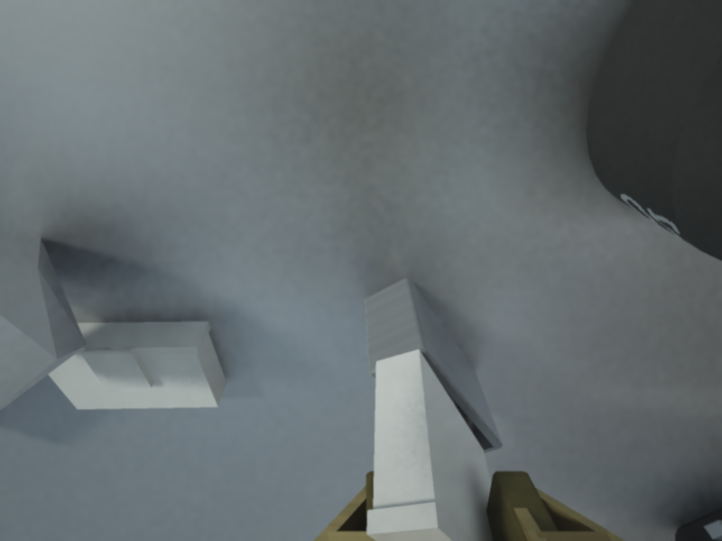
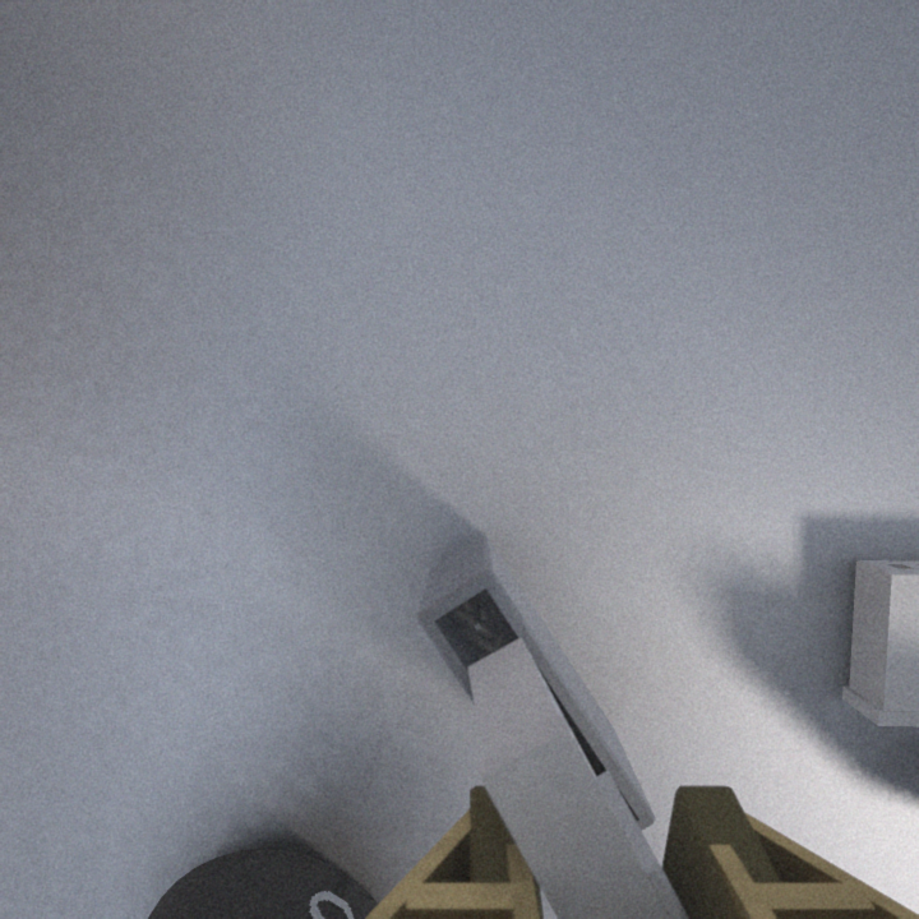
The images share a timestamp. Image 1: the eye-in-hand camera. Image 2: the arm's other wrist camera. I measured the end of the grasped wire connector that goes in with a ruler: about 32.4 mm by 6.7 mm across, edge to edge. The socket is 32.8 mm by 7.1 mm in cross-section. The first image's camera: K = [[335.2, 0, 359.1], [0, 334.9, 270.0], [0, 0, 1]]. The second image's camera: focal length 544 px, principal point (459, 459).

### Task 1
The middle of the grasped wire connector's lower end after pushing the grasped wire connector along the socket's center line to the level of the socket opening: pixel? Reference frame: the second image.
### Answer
(558, 764)

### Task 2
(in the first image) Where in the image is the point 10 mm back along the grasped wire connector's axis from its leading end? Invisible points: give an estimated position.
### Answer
(445, 474)

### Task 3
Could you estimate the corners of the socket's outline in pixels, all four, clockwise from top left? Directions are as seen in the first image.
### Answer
(381, 375), (420, 359), (493, 447), (461, 457)

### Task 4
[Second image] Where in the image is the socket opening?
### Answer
(537, 721)

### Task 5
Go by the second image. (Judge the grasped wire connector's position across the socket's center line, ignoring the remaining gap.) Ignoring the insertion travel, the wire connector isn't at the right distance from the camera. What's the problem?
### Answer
It's too far from the camera.

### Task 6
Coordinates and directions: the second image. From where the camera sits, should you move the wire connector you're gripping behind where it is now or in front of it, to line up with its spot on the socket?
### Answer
In front

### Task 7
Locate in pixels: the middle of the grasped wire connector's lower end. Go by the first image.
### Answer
(436, 409)

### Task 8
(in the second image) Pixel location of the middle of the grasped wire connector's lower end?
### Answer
(561, 775)

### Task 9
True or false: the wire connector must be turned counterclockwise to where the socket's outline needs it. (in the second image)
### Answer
True

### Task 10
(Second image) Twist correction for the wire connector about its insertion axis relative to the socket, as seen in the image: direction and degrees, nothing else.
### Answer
counterclockwise 5°

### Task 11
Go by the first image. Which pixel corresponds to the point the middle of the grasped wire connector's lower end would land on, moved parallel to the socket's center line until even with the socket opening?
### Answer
(434, 399)

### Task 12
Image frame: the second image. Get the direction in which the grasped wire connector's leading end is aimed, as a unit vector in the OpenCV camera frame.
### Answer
[-0.06, -0.03, 1.00]

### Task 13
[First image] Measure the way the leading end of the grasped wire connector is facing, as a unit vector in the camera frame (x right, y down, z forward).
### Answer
[0.06, -0.61, 0.79]

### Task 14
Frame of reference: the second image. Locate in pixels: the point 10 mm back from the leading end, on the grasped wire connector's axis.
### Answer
(587, 840)

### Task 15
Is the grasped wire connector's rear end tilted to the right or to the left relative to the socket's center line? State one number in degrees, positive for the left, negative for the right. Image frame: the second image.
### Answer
-5

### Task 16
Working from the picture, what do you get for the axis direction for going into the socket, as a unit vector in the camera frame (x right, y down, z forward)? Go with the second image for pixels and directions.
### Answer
[0.02, -0.07, 1.00]

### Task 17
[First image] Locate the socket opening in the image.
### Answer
(444, 415)

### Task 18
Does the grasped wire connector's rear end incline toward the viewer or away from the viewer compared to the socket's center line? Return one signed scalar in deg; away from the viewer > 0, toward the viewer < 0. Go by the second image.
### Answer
-1
